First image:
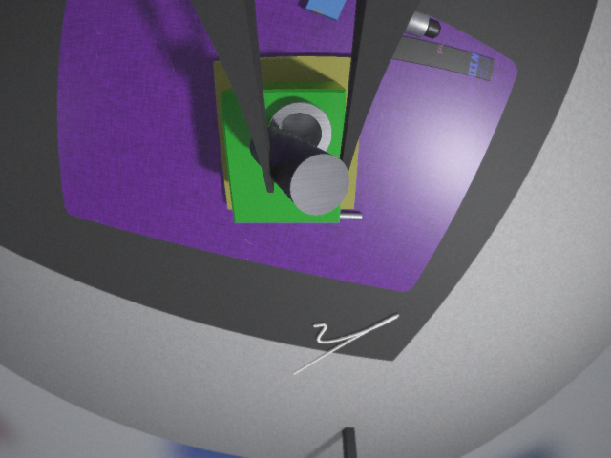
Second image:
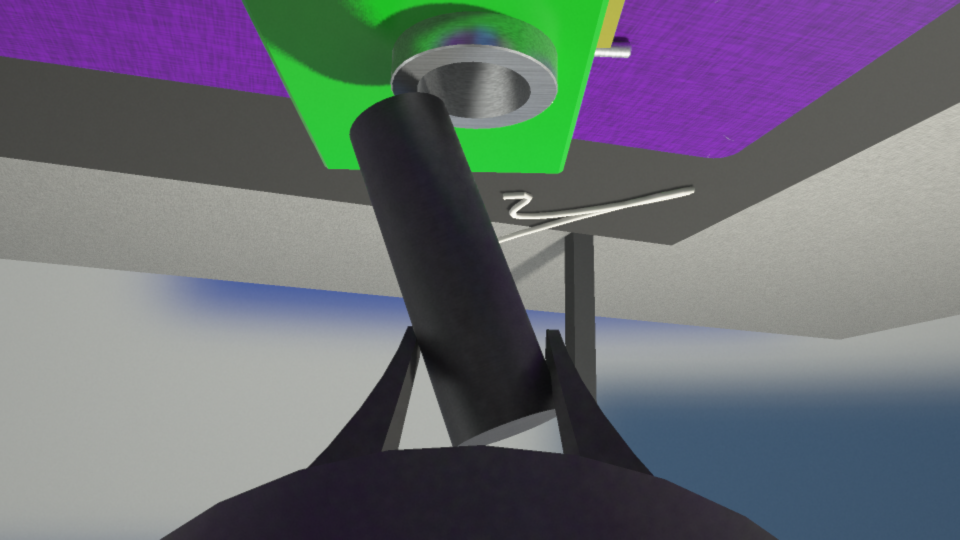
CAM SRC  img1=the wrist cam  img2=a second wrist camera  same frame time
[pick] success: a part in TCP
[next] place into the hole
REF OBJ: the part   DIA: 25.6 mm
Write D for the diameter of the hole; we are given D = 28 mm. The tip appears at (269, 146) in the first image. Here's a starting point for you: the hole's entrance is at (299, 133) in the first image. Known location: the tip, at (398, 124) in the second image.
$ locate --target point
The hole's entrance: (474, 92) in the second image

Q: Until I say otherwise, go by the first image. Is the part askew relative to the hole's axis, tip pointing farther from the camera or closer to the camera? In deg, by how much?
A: Farther, 10°

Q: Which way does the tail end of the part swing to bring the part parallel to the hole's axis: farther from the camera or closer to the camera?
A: Farther

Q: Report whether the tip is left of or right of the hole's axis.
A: Left

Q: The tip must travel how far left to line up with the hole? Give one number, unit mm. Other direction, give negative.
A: -16.9

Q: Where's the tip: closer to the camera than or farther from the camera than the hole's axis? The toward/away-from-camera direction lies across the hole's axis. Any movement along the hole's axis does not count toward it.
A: Farther

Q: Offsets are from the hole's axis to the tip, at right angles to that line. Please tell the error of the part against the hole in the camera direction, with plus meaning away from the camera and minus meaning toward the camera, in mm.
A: +10.5 mm

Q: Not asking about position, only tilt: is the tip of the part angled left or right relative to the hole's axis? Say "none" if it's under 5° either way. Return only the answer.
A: Left

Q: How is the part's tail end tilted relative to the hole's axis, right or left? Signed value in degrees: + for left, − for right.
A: -19

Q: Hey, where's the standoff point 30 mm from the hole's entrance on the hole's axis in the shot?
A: (298, 147)

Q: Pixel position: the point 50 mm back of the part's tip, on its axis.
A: (295, 165)

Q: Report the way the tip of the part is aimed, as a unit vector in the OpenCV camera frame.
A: [-0.35, -0.43, 0.83]

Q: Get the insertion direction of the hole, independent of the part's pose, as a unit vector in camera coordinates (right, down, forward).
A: [0.00, -0.53, 0.85]

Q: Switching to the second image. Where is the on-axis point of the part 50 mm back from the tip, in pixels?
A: (463, 302)

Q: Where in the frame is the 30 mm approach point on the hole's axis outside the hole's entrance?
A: (470, 206)

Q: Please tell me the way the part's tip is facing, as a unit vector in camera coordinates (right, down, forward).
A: [-0.33, -0.88, 0.33]

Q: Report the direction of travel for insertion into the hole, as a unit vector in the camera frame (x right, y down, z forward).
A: [0.02, -0.96, 0.27]

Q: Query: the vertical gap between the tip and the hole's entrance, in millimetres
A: 6.0 mm

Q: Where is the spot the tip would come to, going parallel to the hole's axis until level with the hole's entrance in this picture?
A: (399, 102)

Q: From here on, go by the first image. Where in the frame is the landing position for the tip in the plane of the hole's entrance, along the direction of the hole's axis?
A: (270, 143)
